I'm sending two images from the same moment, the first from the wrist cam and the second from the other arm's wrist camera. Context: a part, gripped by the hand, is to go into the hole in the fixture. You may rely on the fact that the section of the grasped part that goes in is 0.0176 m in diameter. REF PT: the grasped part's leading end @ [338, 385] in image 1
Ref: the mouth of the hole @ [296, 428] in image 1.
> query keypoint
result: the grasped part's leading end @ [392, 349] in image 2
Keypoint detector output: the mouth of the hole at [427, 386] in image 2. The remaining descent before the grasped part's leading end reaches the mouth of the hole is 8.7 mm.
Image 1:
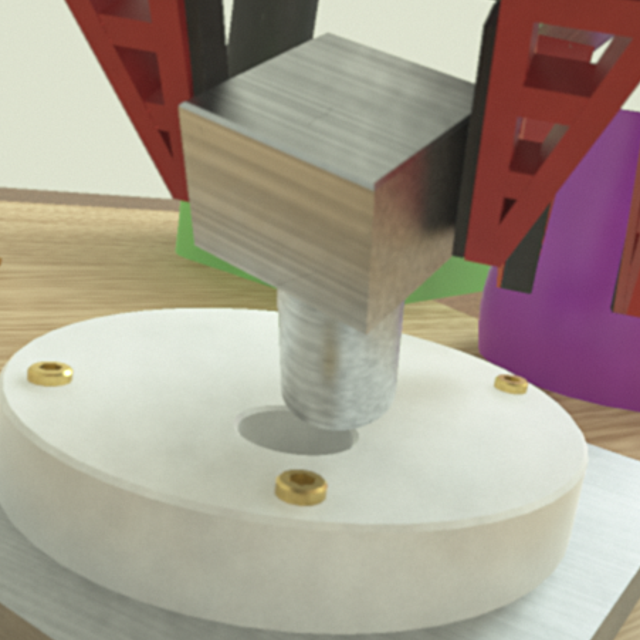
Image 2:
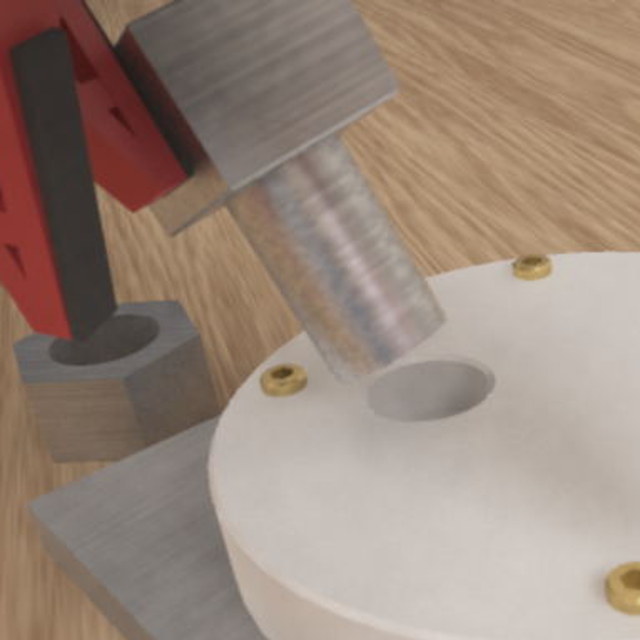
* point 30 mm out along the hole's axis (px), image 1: [323, 241]
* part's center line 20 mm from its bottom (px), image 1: [341, 284]
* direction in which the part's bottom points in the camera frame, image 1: [-0.05, 0.76, 0.65]
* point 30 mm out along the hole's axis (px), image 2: [400, 183]
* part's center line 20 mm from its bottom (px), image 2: [313, 220]
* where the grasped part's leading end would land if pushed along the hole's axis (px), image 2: [401, 404]
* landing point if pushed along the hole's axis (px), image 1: [330, 438]

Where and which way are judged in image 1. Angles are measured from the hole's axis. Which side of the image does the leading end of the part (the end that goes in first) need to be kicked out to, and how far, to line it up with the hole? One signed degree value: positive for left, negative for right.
5.5°

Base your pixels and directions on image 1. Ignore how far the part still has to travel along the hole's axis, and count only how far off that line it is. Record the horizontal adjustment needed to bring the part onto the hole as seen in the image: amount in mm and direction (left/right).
5.4 mm left

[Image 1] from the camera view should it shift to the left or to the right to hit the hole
to the left

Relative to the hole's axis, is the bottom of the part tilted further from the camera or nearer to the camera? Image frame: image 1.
further

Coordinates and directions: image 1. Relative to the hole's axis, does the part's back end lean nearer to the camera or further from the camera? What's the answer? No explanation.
nearer

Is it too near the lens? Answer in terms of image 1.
Yes

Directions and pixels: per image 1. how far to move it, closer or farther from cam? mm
farther, 2.3 mm
